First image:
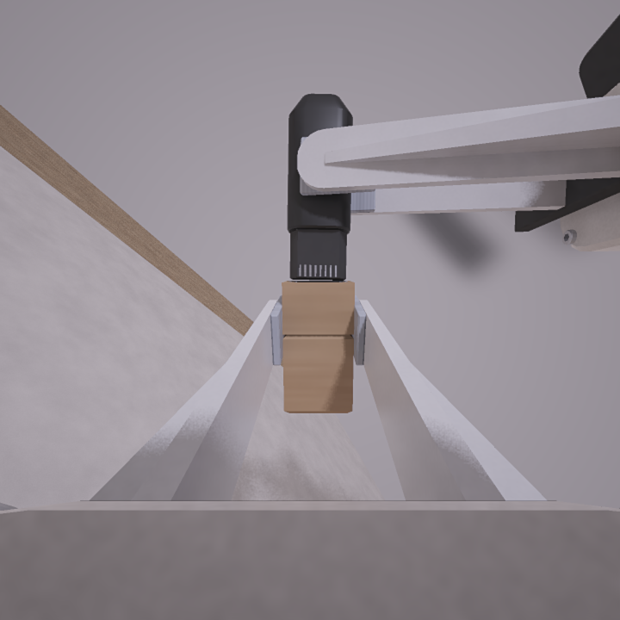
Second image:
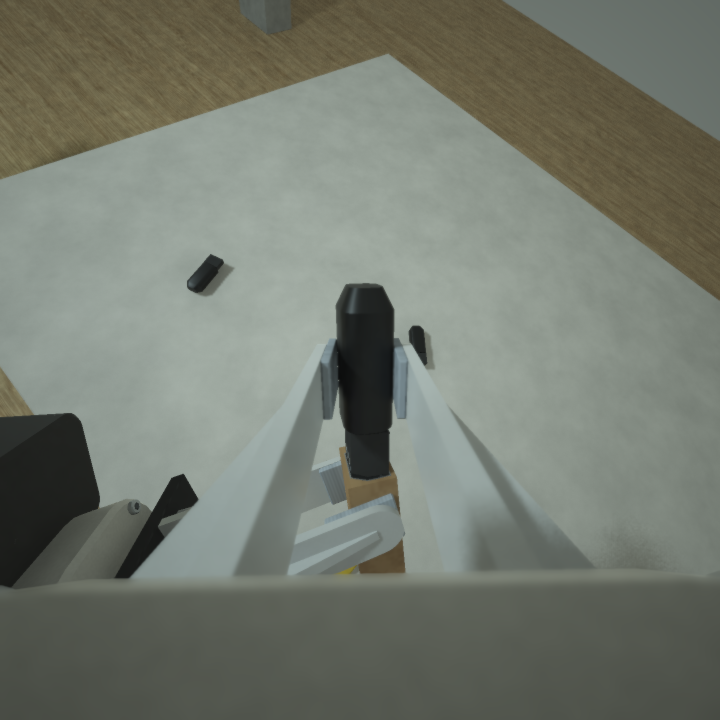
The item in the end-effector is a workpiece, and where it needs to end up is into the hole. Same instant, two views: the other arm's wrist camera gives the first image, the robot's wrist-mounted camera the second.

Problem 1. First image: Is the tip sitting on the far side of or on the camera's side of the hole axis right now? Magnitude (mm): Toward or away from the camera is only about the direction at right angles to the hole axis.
0.0 mm
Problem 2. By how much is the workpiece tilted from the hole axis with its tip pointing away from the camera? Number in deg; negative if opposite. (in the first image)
-5.5
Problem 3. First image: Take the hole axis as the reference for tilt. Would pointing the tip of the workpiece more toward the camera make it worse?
Yes
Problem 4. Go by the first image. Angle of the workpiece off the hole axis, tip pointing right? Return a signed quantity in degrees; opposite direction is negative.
-1.1
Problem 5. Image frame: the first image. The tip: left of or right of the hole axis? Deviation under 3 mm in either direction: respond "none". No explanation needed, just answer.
none
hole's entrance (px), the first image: (318, 281)
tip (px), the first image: (317, 279)
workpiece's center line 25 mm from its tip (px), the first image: (319, 202)
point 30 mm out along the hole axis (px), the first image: (318, 186)
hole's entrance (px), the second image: (365, 461)
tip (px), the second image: (365, 459)
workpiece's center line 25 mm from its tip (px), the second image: (364, 389)
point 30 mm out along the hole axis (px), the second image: (355, 377)
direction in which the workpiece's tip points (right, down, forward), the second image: [0.00, 0.95, 0.31]
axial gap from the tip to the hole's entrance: 0.8 mm
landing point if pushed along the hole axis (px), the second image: (365, 461)
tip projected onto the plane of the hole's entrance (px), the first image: (317, 281)
